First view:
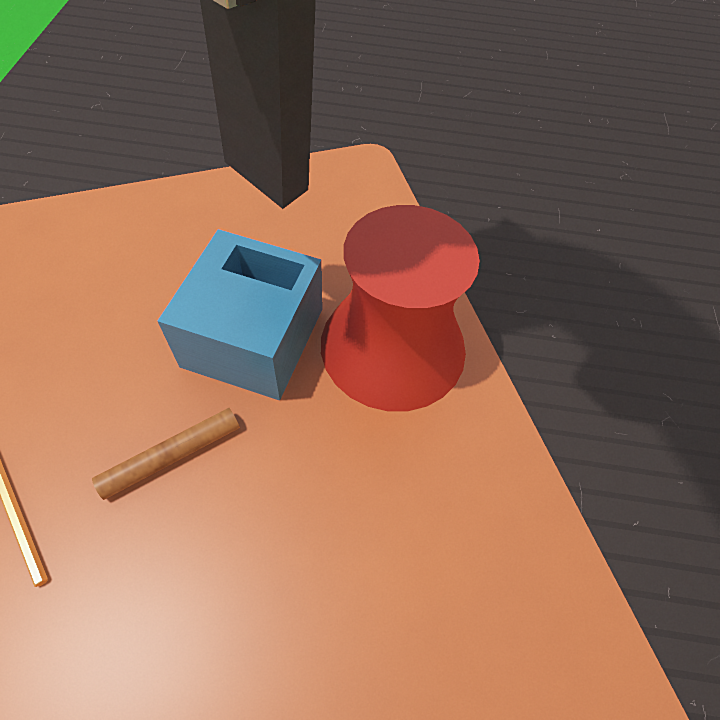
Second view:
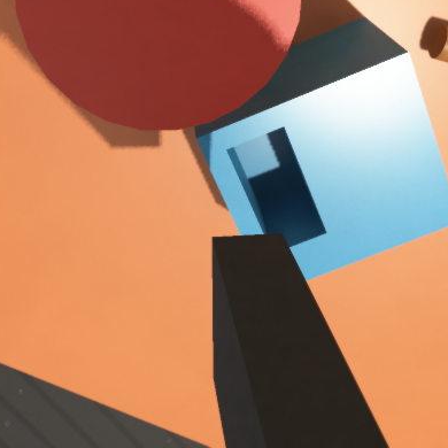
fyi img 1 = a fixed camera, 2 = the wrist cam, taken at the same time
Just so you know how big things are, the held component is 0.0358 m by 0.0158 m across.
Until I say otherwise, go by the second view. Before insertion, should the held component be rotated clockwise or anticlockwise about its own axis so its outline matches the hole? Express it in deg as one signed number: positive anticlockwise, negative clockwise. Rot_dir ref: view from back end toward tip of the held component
22

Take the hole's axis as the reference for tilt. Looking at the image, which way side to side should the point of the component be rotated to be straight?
Right

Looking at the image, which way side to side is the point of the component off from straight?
Left

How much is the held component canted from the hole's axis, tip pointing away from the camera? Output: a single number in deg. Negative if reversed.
6

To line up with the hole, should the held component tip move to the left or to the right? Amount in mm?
Right, 15 mm

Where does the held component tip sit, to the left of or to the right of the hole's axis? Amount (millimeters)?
Left, 15 mm

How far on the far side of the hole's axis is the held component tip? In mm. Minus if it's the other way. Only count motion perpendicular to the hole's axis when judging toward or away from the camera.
2
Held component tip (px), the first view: (266, 176)
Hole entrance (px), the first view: (263, 267)
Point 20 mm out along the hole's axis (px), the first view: (258, 238)
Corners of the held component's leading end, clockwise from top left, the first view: (224, 162), (251, 144), (308, 189), (282, 209)
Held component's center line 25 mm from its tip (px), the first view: (263, 130)
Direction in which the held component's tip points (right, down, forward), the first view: [-0.11, 0.41, 0.90]
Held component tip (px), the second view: (246, 307)
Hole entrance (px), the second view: (278, 192)
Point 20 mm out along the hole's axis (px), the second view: (290, 228)
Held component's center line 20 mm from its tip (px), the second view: (262, 358)
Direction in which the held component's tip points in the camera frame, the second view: [-0.11, -0.25, 0.96]
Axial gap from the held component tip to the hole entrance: 44 mm
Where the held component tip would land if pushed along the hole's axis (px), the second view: (228, 212)
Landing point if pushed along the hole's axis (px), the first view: (275, 245)

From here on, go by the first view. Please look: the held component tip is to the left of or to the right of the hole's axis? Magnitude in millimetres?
Right, 7 mm

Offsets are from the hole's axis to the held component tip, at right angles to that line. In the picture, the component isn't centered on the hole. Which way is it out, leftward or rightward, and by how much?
Rightward, 7 mm
